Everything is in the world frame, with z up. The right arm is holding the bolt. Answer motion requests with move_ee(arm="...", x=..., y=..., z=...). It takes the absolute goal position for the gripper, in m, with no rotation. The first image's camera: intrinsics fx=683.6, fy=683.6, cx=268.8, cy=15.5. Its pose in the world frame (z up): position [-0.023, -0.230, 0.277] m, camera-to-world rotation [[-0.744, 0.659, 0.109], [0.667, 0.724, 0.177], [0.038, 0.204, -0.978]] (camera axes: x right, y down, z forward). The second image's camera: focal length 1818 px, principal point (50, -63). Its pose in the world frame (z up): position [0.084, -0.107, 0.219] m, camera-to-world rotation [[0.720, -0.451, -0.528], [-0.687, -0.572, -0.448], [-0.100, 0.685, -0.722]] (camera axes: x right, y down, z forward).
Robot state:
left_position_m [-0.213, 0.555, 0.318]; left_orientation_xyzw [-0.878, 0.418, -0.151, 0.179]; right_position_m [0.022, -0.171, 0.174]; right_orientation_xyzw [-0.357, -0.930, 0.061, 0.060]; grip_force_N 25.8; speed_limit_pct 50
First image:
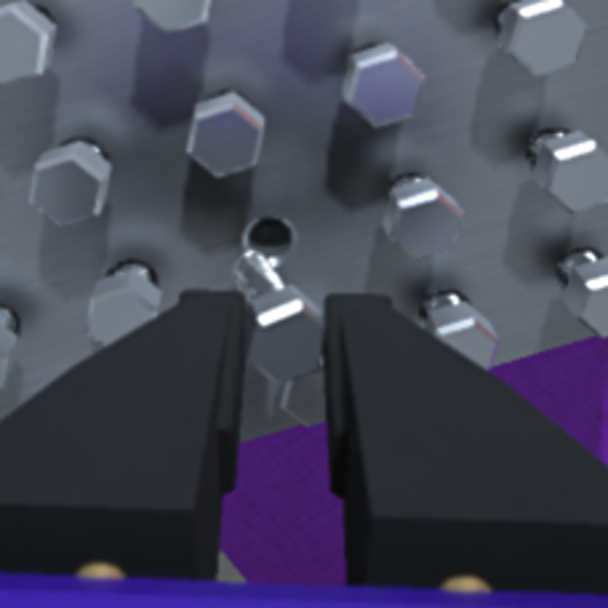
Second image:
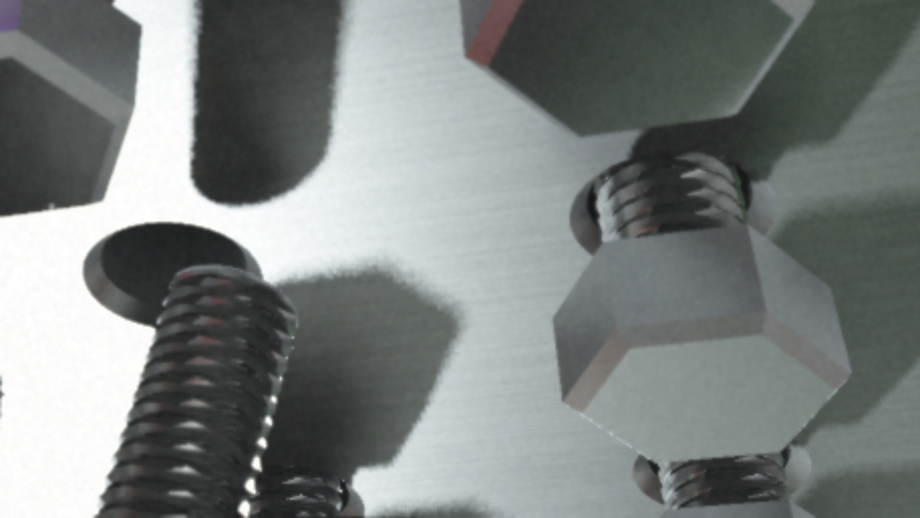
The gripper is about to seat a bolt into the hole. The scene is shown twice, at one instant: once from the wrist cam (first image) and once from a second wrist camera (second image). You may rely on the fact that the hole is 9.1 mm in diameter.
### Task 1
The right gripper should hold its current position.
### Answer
move_ee(arm="right", x=0.022, y=-0.171, z=0.174)
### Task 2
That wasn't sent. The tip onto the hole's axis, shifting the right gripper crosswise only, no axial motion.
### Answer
move_ee(arm="right", x=0.017, y=-0.171, z=0.174)
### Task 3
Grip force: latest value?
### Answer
25.8 N
